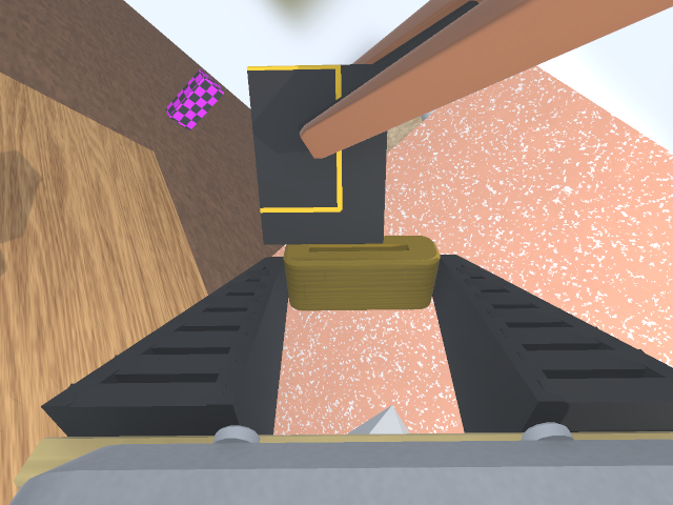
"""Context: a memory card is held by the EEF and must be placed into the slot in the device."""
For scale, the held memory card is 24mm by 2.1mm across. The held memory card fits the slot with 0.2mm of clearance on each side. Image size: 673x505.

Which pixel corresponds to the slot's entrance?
(358, 248)
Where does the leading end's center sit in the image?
(323, 242)
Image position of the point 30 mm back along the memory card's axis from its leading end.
(318, 78)
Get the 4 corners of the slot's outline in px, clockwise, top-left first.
(309, 245), (407, 244), (409, 250), (308, 251)
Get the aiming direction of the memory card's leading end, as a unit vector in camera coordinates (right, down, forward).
[0.01, 0.94, 0.35]
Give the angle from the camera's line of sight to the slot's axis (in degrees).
53 degrees
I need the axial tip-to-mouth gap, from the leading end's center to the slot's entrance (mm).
9.8 mm
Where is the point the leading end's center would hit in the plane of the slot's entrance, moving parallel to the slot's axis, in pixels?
(325, 278)
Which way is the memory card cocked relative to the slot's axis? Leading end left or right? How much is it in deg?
0 degrees
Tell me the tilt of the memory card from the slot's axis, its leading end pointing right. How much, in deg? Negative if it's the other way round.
0
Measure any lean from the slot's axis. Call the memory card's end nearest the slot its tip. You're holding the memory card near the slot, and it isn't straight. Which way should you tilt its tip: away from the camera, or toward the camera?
away
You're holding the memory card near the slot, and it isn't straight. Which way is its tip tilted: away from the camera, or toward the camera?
toward
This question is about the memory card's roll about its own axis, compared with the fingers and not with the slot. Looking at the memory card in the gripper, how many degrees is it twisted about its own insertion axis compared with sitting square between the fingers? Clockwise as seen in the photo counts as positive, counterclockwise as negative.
10°
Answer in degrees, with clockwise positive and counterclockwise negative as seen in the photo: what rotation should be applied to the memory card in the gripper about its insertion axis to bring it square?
-10°
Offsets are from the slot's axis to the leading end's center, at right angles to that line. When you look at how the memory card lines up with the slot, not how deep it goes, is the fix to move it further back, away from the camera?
Yes
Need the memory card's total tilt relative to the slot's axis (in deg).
16 degrees
